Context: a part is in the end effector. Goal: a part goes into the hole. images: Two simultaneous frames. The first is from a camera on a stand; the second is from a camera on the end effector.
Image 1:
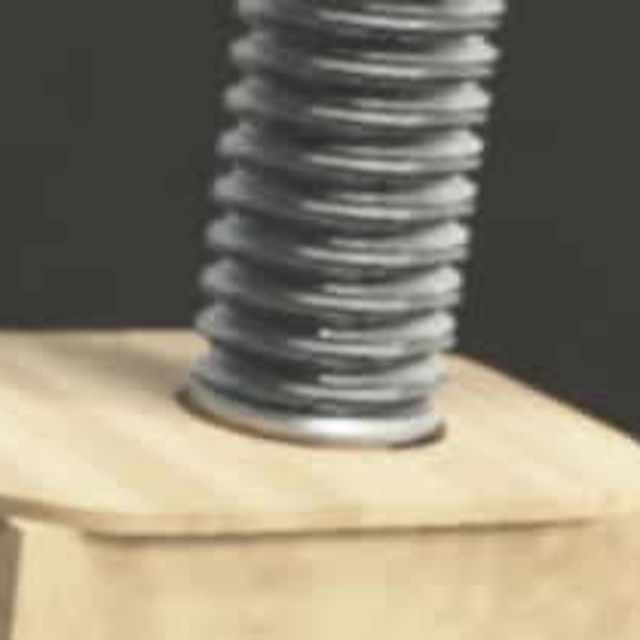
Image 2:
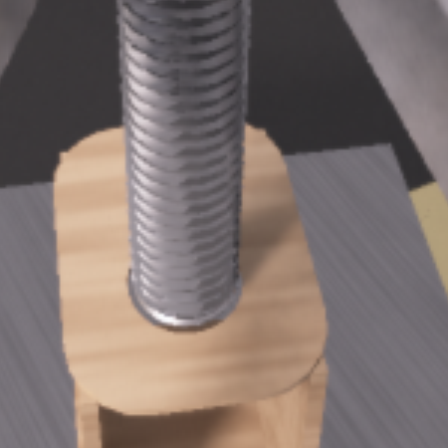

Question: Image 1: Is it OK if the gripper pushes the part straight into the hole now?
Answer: Yes. It's lined up and straight, so push it straight in.
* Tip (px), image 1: (312, 411)
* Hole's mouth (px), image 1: (310, 413)
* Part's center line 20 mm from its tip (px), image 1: (349, 152)
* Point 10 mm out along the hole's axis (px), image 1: (328, 285)
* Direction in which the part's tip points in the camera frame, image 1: [-0.10, 0.93, 0.37]
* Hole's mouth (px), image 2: (185, 280)
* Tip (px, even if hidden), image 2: (184, 280)
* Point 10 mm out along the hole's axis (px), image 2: (184, 246)
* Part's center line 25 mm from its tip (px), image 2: (184, 191)
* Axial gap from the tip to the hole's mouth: 0.000 m
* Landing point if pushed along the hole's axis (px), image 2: (184, 280)
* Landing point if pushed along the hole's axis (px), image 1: (312, 413)
